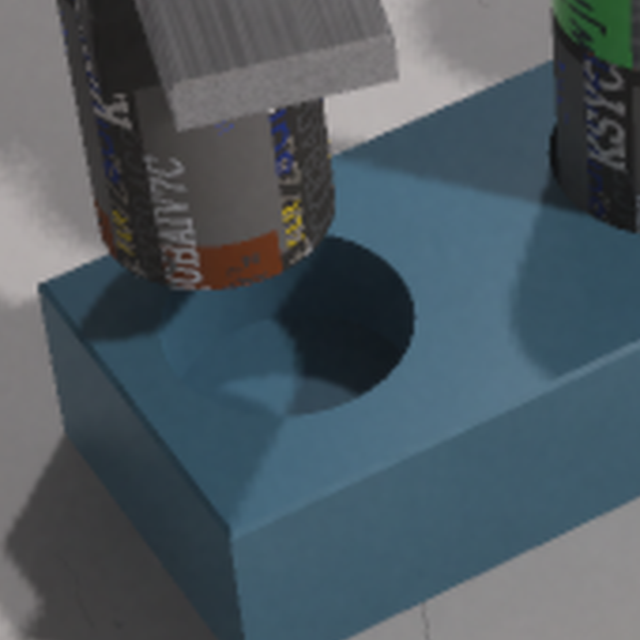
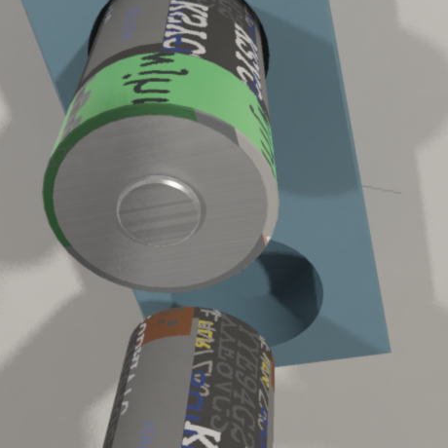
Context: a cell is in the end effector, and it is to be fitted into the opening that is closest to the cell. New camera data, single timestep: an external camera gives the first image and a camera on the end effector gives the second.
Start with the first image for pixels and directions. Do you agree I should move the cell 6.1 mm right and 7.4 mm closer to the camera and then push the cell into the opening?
Not yet. Tilt the cell's rear end 5° closer to the camera, pivoting on its tip. Then make that move, and guide it straight in.
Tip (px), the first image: (218, 213)
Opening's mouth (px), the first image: (287, 322)
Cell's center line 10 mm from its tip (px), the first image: (206, 143)
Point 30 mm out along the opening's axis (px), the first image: (264, 126)
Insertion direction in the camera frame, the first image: [-0.02, 0.63, 0.77]
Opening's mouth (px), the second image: (246, 295)
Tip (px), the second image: (200, 359)
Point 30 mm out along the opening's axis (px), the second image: (252, 446)
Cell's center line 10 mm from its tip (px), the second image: (193, 409)
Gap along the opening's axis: 10.7 mm
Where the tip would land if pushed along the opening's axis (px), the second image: (201, 312)
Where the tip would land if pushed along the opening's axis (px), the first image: (227, 281)
